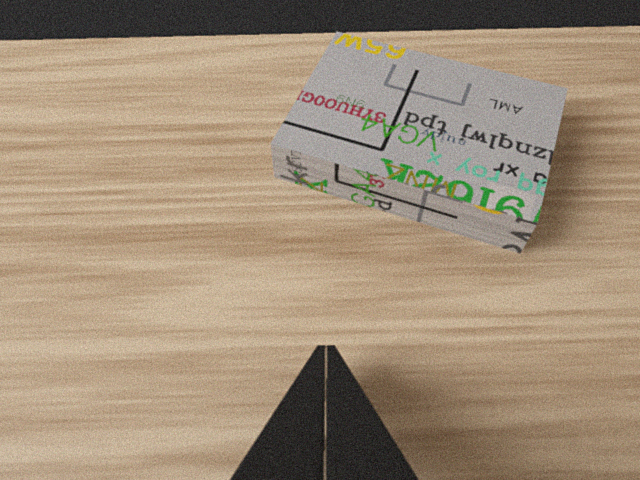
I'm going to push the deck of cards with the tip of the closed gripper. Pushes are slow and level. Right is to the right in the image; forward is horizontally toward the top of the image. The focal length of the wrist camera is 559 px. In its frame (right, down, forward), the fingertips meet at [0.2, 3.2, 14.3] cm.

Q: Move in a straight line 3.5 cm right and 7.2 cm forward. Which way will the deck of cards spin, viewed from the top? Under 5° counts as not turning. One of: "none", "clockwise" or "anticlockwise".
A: anticlockwise
